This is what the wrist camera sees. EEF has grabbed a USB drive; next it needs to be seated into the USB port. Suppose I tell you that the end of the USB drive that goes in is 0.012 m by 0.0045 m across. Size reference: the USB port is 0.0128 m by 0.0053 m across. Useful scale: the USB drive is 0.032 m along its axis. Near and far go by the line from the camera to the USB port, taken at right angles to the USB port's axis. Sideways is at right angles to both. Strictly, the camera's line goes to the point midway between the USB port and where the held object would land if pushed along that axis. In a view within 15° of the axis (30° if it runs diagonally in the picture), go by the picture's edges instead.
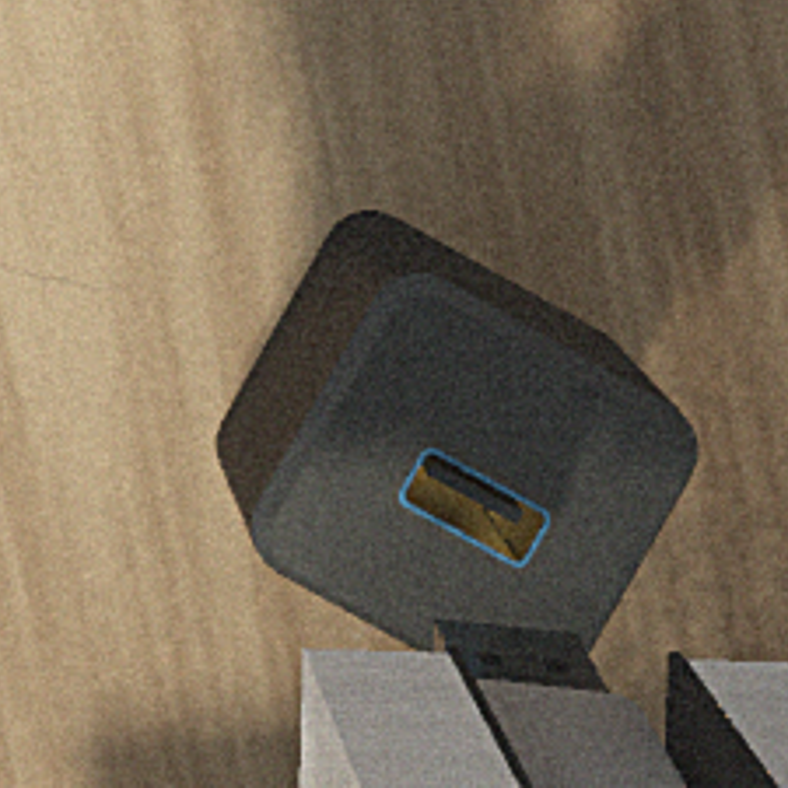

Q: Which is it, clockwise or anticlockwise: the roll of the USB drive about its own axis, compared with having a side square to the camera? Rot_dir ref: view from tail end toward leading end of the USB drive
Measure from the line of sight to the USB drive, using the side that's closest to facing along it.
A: clockwise
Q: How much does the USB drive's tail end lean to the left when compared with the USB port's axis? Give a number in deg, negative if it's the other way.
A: 4
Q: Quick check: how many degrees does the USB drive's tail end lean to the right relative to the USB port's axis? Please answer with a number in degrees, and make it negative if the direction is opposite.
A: -4
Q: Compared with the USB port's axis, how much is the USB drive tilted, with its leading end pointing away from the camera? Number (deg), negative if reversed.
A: 9
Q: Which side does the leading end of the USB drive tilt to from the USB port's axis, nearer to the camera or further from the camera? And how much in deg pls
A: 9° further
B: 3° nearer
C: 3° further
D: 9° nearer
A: A
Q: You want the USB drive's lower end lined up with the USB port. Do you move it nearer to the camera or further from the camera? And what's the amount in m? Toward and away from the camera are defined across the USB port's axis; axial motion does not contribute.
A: 0.0042 m nearer
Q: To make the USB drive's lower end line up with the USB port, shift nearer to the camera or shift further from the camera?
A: nearer
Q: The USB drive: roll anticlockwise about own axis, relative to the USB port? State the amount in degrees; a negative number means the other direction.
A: 28
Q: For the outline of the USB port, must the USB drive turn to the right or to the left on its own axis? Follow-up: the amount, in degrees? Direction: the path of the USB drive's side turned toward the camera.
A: 28° right
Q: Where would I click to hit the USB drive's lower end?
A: (505, 651)
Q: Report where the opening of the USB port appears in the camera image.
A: (474, 507)
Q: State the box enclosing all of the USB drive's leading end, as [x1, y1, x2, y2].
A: [433, 616, 578, 686]
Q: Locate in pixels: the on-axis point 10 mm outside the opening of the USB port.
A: (519, 576)
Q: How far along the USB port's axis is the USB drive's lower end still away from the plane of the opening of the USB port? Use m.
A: 0.0109 m
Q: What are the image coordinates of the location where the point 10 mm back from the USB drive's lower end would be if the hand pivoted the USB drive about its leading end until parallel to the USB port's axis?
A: (556, 736)
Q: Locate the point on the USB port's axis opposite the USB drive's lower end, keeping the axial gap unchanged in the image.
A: (524, 583)
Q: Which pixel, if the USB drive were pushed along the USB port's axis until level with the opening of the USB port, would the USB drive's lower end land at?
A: (457, 570)
